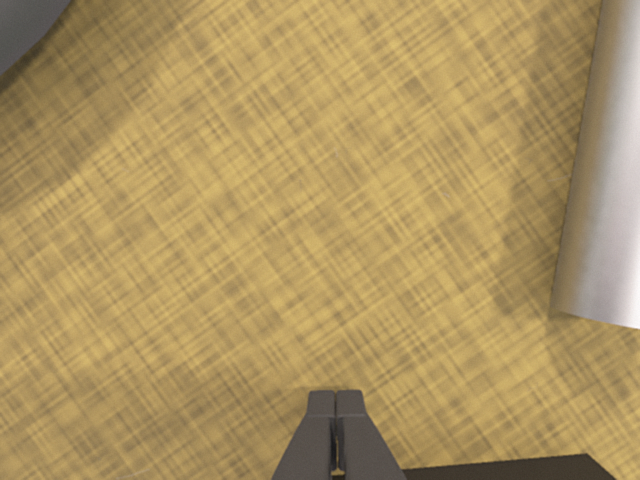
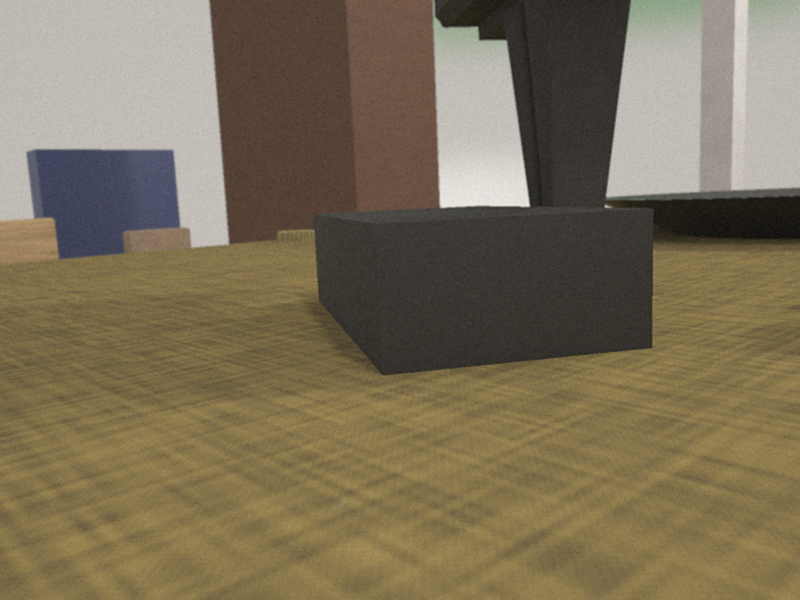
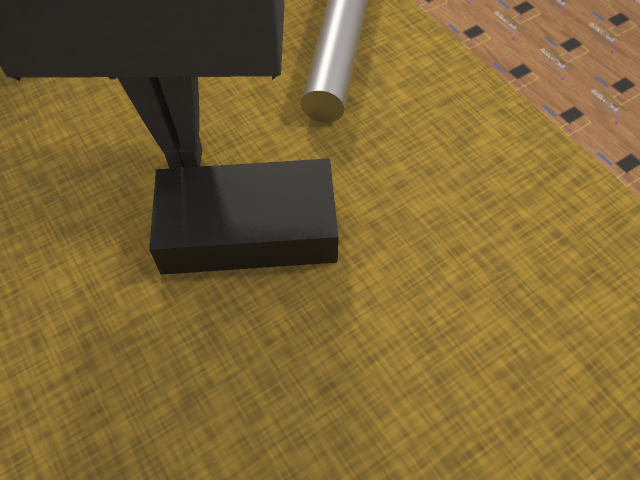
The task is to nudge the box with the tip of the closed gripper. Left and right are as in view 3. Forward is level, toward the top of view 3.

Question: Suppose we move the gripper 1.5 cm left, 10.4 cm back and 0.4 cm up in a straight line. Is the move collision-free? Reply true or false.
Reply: false
